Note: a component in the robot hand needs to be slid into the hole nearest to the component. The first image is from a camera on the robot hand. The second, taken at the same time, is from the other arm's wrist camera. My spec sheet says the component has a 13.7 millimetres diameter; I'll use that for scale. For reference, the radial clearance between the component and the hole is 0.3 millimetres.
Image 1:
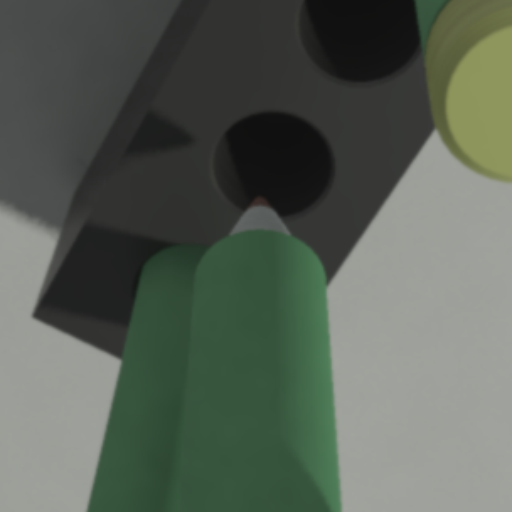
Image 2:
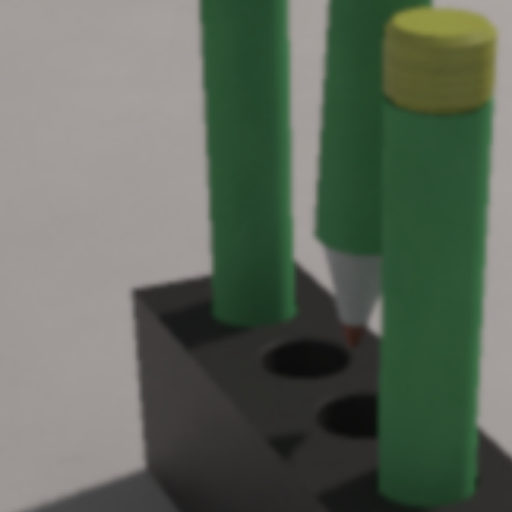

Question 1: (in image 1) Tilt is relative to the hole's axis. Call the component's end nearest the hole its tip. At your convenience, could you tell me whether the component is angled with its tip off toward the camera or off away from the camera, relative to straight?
Toward
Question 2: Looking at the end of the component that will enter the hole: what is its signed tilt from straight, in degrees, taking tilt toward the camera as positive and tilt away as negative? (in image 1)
3°
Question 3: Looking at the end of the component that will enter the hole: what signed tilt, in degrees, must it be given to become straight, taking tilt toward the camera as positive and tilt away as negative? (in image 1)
-3°
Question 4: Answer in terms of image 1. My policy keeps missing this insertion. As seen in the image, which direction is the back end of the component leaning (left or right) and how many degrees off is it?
Right, 3 degrees
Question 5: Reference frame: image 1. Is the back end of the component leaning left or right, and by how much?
Right, 3°
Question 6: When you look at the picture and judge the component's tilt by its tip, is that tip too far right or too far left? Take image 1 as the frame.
The tip is too far left.
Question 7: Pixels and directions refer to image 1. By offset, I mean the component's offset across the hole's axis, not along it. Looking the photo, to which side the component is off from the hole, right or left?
Left
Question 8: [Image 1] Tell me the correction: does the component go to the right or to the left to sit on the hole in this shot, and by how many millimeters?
To the right, 1.0 millimeters
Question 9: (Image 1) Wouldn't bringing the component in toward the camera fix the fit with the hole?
No
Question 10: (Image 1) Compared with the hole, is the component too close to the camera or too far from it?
Too close
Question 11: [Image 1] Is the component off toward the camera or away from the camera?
toward the camera
